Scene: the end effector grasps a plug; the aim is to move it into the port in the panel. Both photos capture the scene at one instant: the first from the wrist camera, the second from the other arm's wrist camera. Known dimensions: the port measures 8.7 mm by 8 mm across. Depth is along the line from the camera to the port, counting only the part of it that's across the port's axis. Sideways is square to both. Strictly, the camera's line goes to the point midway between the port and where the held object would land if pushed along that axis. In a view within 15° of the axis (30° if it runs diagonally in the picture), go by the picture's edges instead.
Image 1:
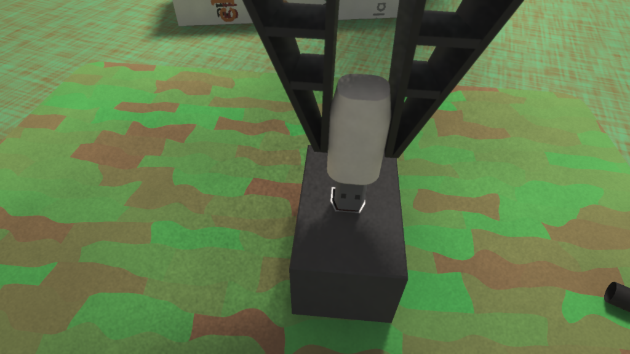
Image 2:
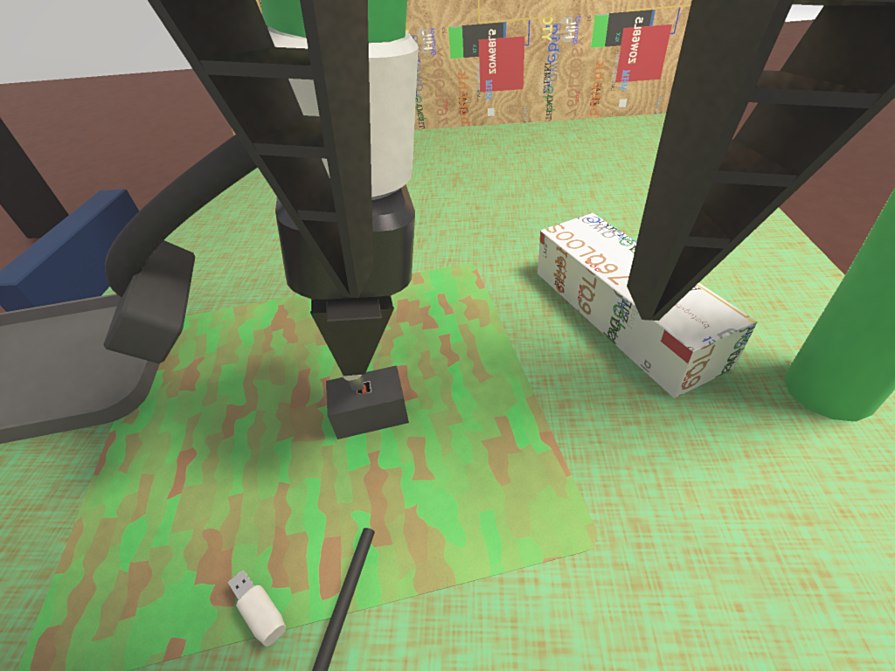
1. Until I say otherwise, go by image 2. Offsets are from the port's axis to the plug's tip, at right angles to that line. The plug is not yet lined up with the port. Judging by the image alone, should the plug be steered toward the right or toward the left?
Toward the right
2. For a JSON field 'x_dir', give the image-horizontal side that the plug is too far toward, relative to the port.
left
